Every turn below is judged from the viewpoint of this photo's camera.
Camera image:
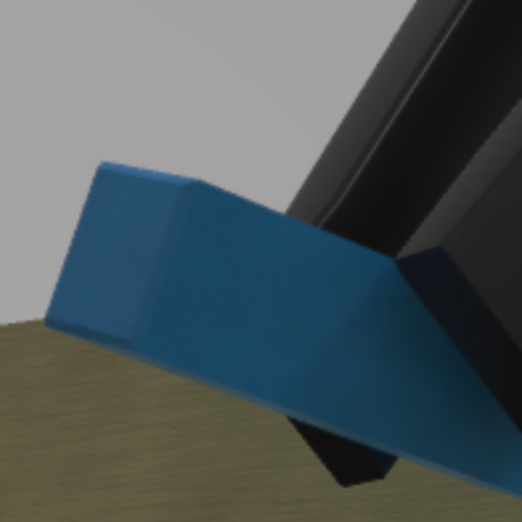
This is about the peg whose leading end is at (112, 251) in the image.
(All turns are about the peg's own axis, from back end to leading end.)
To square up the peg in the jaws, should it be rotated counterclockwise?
Yes
